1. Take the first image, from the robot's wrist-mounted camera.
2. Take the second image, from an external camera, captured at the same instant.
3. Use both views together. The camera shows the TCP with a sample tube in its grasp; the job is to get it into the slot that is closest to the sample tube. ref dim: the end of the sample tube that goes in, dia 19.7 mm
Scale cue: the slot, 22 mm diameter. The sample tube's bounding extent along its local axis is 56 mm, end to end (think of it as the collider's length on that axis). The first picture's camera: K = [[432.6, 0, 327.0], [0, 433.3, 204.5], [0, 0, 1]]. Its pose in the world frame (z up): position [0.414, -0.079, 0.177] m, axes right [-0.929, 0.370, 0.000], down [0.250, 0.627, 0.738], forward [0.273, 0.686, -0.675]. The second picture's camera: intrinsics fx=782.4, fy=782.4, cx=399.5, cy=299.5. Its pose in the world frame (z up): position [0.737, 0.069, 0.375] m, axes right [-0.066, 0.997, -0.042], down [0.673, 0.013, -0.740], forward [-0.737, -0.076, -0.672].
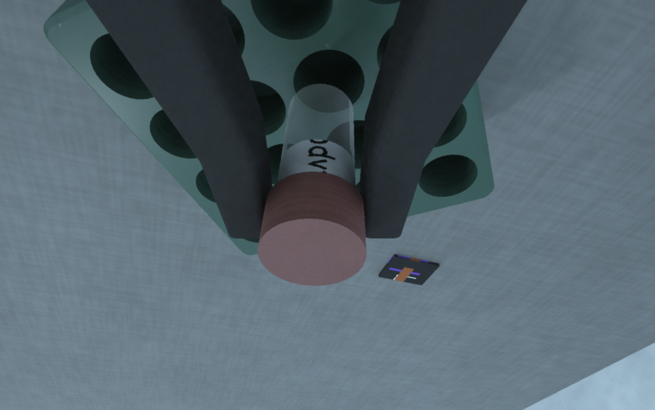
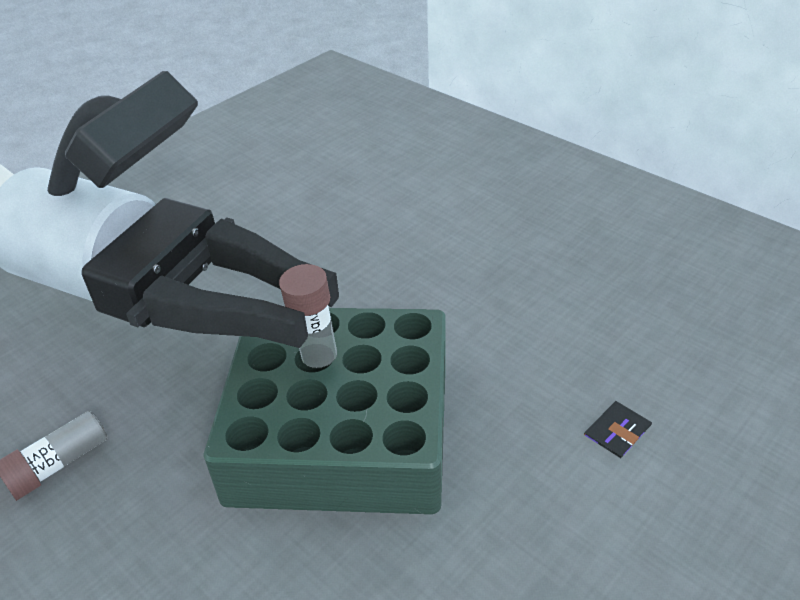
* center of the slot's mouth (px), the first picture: (328, 83)
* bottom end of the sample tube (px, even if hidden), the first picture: (321, 110)
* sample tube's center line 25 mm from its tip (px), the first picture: (317, 163)
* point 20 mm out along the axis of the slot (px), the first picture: (329, 122)
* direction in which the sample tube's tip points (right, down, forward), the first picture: [0.03, -0.72, 0.70]
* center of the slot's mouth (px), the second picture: (314, 357)
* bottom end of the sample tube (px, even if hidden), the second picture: (319, 355)
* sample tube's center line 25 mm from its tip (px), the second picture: (312, 323)
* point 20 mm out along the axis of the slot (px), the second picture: (309, 332)
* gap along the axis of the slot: 6.5 mm
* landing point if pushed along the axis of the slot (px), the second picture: (320, 363)
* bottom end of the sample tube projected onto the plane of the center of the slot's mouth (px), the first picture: (321, 98)

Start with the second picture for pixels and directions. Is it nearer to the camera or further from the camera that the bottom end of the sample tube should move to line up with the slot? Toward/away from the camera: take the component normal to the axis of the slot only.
further

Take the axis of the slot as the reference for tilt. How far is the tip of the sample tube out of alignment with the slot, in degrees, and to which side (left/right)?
2 degrees, right

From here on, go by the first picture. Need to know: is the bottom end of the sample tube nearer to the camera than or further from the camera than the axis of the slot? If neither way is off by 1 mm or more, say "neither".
further

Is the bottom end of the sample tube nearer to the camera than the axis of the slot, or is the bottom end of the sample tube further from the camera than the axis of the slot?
further
